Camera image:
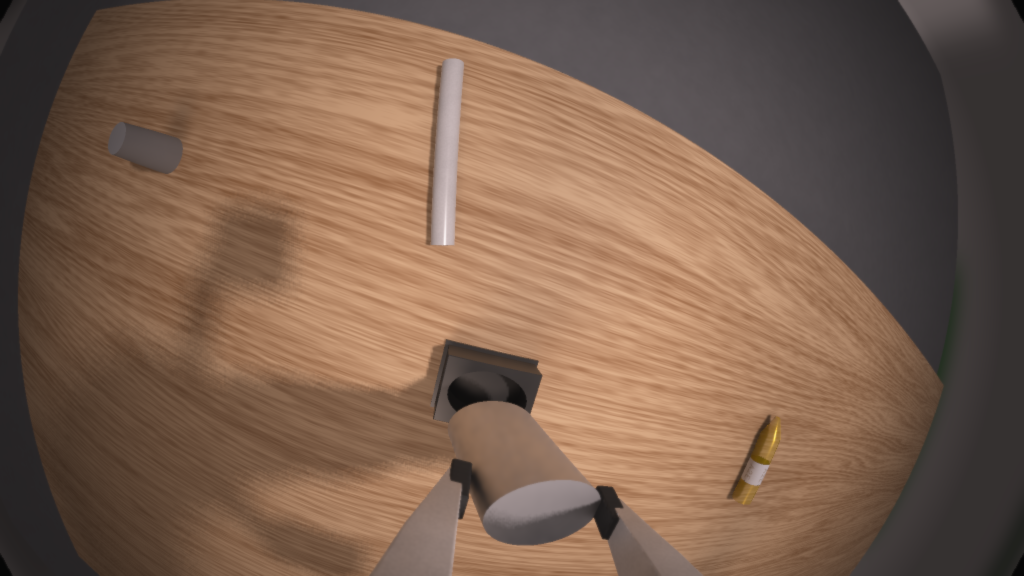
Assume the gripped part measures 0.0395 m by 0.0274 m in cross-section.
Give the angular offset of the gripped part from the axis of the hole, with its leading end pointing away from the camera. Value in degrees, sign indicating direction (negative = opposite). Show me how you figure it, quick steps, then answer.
Leading end at (493, 429)
50 mm back along its center line: (539, 504)
If it were straight, that would be at (512, 504)
The difference has a component of 8.9 px farther from the camera
At about 2.32 px/mm, that's 8.9 / 2.32 = 3.8 mm
Its tail end leans asin(3.8 / 50) = 4° that way, so its leading end points closer to the camera
Answer: -4

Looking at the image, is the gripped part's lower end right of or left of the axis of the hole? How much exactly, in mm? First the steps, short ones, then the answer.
Leading end at (493, 429), hole at (487, 398)
Gap along the axis ≈ 26.2 mm
Pushed straight in, it lands at (487, 405)
Its miss has a component of 1.7 px left
Scale that way ≈ 2.04 px/mm
Offset = 1.7 / 2.04 = 0.8 mm
Answer: left, 0.8 mm

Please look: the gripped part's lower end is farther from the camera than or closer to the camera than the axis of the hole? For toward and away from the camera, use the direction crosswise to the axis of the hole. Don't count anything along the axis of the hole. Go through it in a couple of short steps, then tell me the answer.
Leading end at (493, 429), hole at (487, 398)
Gap along the axis ≈ 26.2 mm
Pushed straight in, it lands at (487, 405)
Its miss has a component of 6.2 px farther from the camera
Scale that way ≈ 1.84 px/mm
Offset = 6.2 / 1.84 = 3.4 mm
Answer: farther

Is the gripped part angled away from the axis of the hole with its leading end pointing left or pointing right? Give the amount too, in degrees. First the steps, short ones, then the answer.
Leading end at (493, 429)
50 mm back along its center line: (539, 504)
If it were straight, that would be at (512, 504)
The difference has a component of 26.6 px right
At about 3.29 px/mm, that's 26.6 / 3.29 = 8.1 mm
Its tail end leans asin(8.1 / 50) = 9° that way, so its leading end points left
Answer: left, 9°

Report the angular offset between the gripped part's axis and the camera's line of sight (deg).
34°

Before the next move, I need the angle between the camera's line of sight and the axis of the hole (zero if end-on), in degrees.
24°

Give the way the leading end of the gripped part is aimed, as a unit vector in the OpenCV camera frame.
[-0.33, -0.14, 0.93]
